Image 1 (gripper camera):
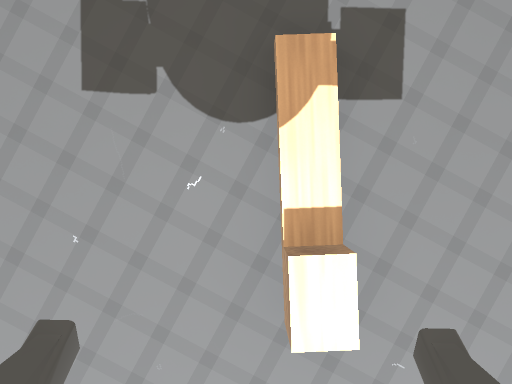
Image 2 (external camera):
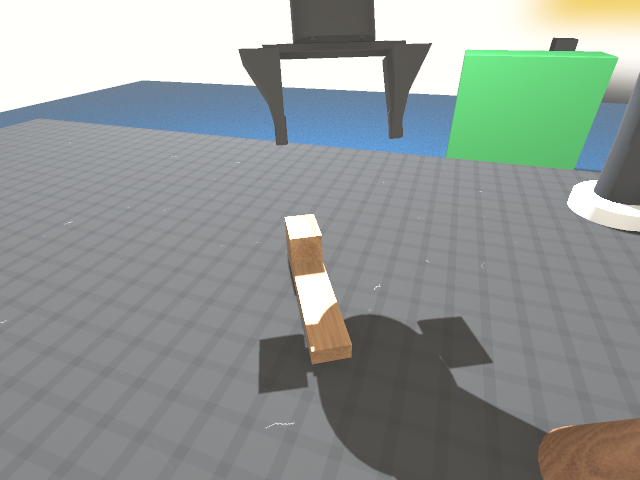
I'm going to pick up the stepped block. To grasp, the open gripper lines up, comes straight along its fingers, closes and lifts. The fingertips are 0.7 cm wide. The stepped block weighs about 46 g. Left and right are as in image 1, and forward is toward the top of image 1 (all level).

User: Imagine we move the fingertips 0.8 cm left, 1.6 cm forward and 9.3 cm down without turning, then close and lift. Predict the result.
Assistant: A finger hits the stepped block on the way in.
